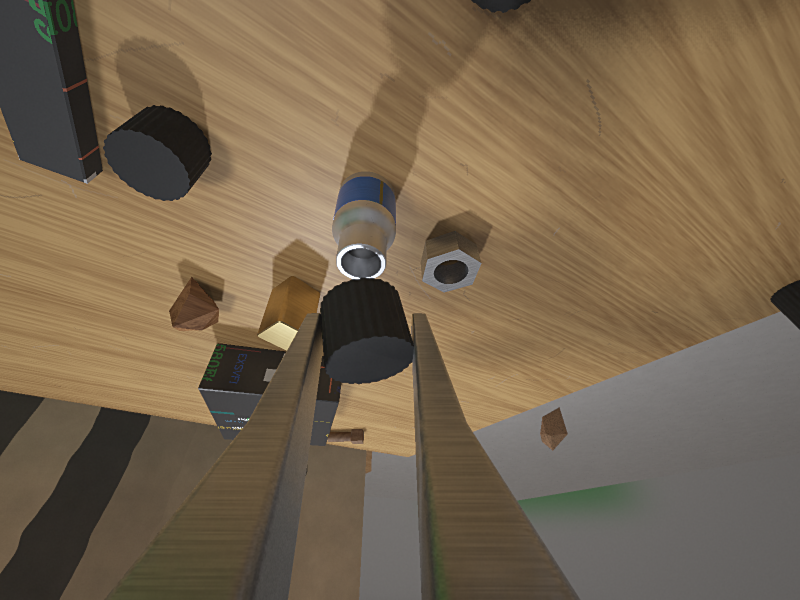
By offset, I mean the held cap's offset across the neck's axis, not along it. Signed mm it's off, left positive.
-1.1 mm
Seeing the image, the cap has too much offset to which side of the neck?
The right
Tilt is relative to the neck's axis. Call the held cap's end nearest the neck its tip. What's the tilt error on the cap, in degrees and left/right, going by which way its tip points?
12° left
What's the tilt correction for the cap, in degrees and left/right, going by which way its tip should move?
12° right
